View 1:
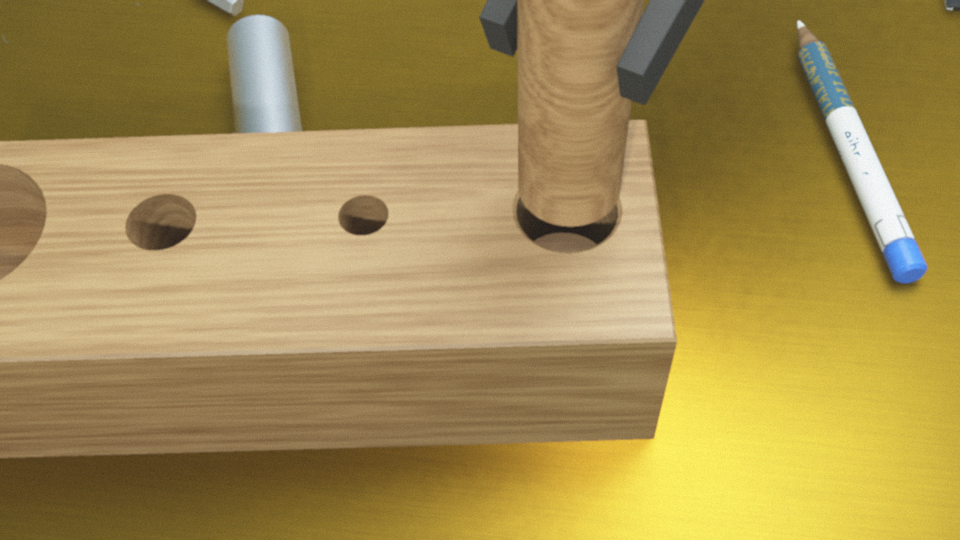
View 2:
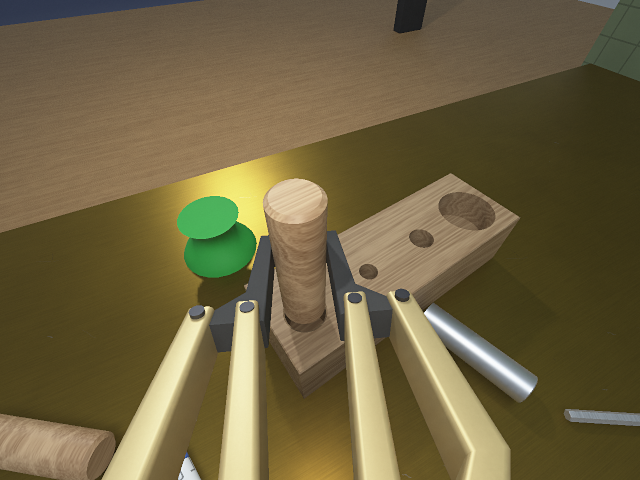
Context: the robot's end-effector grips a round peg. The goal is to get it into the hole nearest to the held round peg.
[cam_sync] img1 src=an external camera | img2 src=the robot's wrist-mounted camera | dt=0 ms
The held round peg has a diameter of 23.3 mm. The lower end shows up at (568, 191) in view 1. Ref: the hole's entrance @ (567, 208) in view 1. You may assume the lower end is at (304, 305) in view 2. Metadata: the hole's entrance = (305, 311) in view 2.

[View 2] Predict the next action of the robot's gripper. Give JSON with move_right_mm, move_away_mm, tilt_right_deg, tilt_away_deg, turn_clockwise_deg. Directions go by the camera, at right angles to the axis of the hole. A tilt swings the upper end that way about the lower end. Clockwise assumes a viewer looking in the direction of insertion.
{"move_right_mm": 0.1, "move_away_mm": 0.1, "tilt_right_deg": 0, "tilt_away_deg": 1, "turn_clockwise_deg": 0}
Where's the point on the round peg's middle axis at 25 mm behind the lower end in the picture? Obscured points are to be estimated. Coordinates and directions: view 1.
(573, 115)
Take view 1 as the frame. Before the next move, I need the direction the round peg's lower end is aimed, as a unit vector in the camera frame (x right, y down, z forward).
[0.03, 0.57, 0.82]
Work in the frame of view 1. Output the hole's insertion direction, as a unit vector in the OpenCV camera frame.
[0.03, 0.56, 0.83]
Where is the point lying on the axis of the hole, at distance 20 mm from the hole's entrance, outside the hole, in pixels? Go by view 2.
(303, 293)
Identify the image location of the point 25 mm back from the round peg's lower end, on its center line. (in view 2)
(302, 282)
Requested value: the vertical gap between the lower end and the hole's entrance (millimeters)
6.5 mm
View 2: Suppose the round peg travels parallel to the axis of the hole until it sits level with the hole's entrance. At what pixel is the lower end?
(305, 311)
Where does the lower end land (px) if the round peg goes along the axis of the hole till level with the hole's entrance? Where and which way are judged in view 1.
(567, 208)
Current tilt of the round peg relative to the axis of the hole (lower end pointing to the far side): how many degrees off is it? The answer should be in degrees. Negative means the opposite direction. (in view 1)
-0.5
